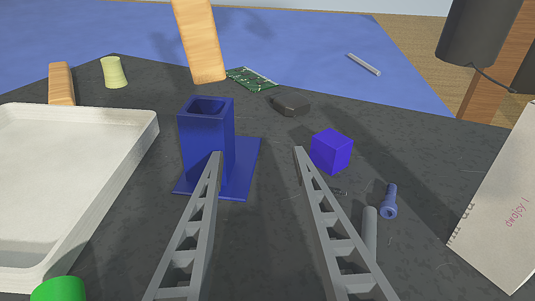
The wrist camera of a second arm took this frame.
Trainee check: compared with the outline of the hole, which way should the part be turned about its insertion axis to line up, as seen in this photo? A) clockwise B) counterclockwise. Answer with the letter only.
A

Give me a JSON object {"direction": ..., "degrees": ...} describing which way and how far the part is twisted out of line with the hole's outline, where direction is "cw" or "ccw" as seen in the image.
{"direction": "ccw", "degrees": 18}

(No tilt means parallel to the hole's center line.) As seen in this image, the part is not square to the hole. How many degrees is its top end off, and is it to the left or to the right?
9 degrees, to the left

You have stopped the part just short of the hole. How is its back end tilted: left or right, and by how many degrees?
Left, 9°

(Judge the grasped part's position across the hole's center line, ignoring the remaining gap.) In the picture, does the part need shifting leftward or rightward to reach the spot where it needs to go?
It needs shifting leftward.
